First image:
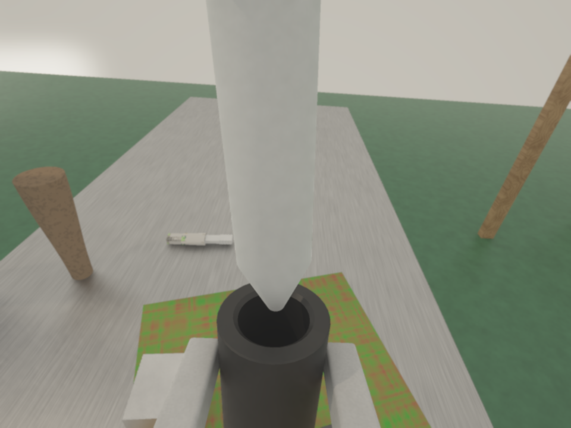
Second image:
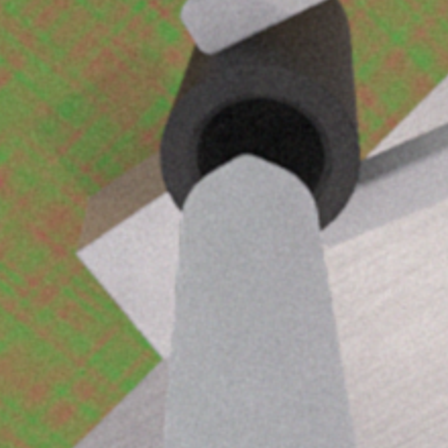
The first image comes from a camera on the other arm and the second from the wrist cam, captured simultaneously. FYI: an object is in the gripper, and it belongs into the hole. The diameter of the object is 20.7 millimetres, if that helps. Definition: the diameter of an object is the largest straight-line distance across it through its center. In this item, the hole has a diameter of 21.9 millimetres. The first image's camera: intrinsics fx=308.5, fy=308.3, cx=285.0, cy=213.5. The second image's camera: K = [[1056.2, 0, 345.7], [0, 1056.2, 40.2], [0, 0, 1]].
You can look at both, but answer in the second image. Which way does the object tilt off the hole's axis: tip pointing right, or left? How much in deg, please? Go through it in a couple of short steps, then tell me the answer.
Tip at (246, 169)
50 mm back along its center line: (255, 349)
If it were straight, that would be at (218, 343)
The difference has a component of 36.9 px right
At about 8.14 px/mm, that's 36.9 / 8.14 = 4.5 mm
Its tail end leans asin(4.5 / 50) = 5° that way, so its tip points left
Answer: Left, 5 degrees
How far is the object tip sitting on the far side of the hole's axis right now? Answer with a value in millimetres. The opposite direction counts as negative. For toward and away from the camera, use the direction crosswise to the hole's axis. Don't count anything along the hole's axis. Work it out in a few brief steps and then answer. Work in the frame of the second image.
The second image: tip at (246, 169), hole at (260, 161)
The first image: tip at (275, 304), hole at (274, 314)
Let g be the gap along the axis, d the offset away from the second image's camera, and s the offset to the right in the second image
s ≈ -2.0 mm
In the second image it looks 1.6 mm out along the axis: 0.42 g + 0.91 d + 0.01 s = 1.6
In the first image it looks 2.8 mm out along the axis: 0.72 g + 0.43 d - 0.55 s = 2.8
Solving: g = 1.8 mm, d = 1.0 mm
Answer: 1.0
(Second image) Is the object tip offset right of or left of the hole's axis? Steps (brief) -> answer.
Tip at (246, 169), hole at (260, 161)
Gap along the axis ≈ 1.7 mm
Pushed straight in, it lands at (247, 164)
Its miss has a component of 12.0 px left
Scale that way ≈ 5.93 px/mm
Offset = 12.0 / 5.93 = 2.0 mm
Answer: Left
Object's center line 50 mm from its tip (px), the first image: (269, 145)
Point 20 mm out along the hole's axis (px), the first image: (276, 259)
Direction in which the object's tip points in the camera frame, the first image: [0.01, 0.87, 0.50]
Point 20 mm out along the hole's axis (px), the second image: (252, 216)
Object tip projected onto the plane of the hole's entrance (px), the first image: (275, 308)
